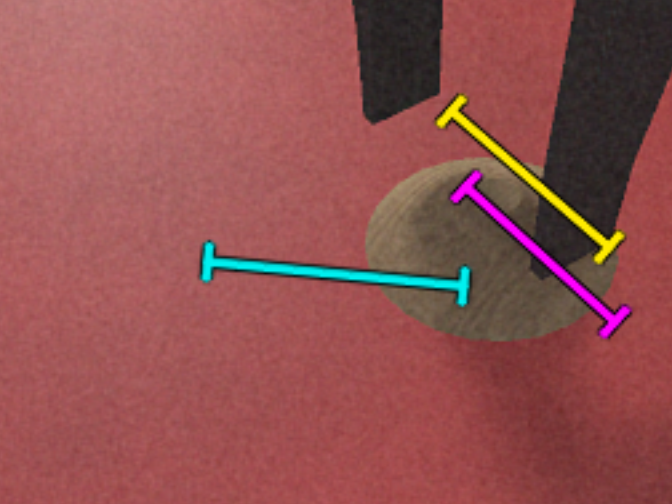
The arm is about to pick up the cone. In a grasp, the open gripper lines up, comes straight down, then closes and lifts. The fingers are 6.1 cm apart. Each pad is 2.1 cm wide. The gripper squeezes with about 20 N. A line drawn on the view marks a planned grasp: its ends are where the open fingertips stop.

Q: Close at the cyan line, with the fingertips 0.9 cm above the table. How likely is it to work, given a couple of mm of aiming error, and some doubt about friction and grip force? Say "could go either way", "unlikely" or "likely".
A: unlikely
